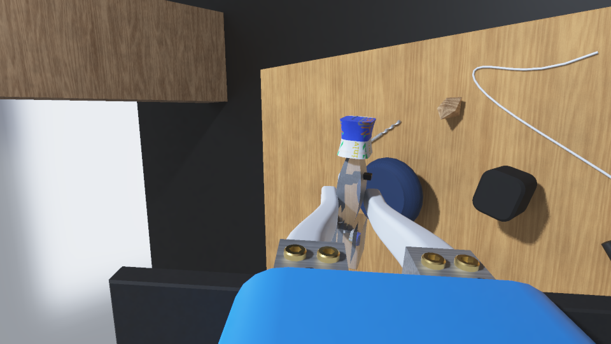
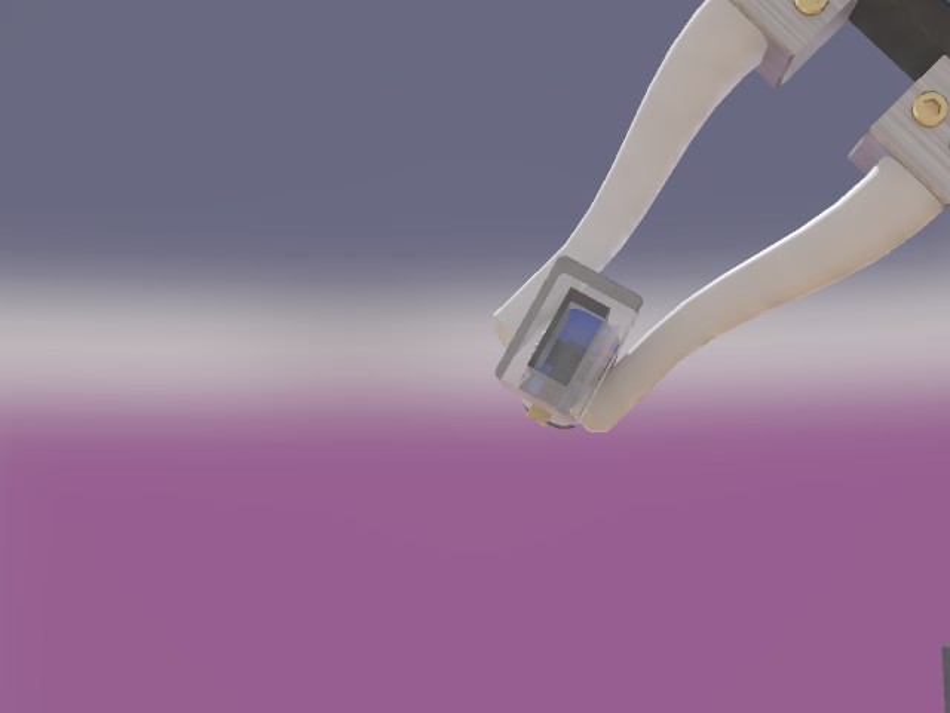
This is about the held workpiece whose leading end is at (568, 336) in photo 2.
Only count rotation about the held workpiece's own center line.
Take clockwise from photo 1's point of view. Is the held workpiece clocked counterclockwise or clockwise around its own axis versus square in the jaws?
Clockwise
